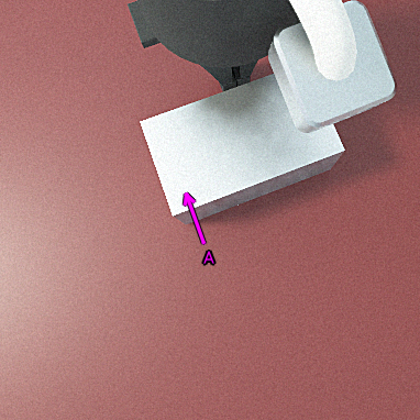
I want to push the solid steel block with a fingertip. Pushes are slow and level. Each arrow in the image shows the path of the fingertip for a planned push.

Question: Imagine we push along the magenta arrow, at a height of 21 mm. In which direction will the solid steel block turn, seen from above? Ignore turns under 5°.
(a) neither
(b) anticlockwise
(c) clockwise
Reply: c
